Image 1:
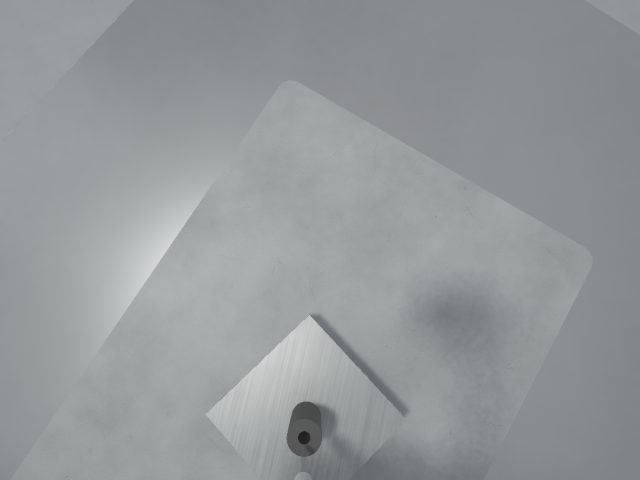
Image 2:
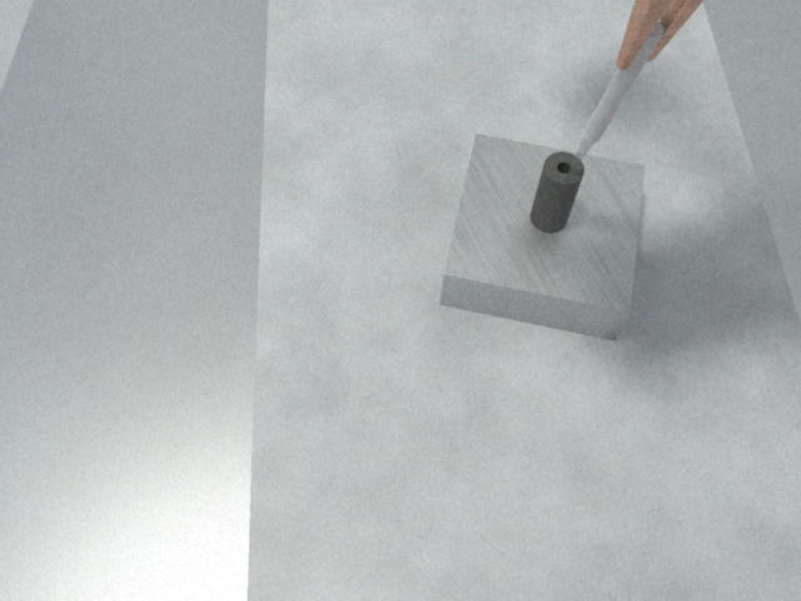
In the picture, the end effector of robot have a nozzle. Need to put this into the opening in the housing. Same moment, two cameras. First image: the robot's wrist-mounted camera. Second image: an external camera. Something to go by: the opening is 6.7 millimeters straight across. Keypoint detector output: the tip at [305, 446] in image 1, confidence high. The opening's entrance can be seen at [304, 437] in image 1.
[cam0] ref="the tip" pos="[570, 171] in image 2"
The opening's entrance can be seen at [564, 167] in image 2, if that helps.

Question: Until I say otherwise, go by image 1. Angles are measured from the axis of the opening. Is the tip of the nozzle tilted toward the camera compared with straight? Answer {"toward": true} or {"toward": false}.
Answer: {"toward": true}
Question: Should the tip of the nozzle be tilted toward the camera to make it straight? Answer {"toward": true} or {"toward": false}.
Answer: {"toward": false}
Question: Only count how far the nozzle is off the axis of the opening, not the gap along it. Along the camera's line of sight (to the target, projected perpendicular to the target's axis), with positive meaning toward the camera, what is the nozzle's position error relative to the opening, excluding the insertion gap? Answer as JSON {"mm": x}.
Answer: {"mm": -3.8}
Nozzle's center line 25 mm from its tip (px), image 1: [303, 473]
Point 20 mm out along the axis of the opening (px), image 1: [303, 451]
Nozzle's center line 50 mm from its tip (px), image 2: [606, 108]
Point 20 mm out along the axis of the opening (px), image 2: [572, 139]
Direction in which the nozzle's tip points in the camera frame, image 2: [-0.12, 0.38, 0.92]
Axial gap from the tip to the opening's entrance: 1.2 mm
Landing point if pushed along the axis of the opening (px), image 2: [570, 172]
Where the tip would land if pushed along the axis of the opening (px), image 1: [305, 445]
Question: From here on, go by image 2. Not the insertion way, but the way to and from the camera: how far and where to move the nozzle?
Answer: 1.8 mm farther from the camera
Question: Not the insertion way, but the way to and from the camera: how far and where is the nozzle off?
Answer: 1.8 mm too close to the camera
